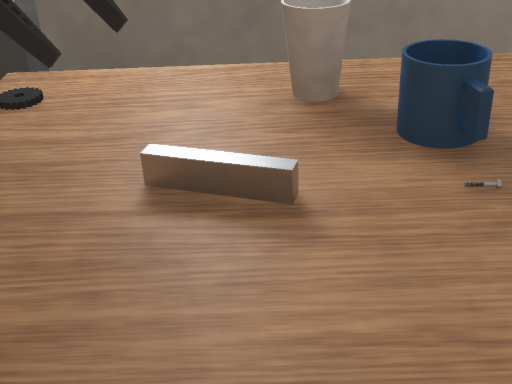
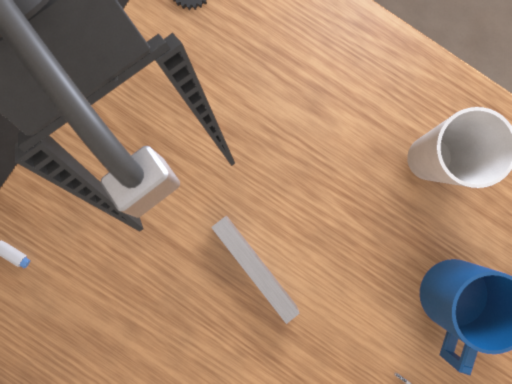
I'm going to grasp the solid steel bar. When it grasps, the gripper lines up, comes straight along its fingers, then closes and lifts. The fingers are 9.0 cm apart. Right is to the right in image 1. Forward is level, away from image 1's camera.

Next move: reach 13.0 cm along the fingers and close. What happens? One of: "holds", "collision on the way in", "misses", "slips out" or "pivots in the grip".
holds
